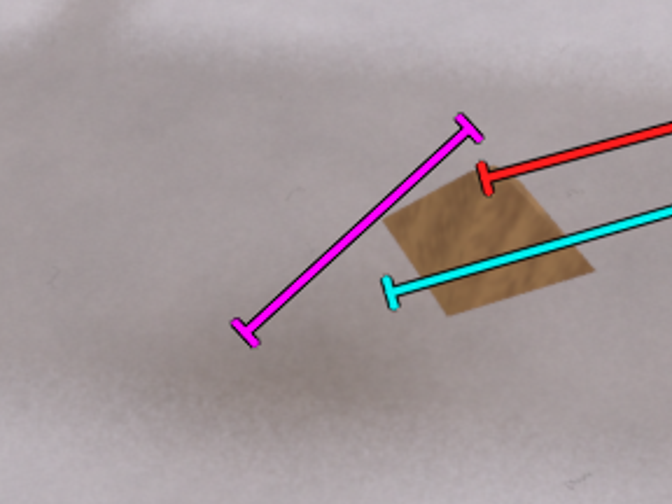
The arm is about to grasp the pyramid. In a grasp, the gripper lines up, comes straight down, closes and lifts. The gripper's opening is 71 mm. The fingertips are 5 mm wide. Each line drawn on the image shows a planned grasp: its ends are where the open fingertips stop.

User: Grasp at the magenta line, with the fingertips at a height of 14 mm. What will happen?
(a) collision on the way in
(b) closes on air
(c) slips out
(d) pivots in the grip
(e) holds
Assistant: b
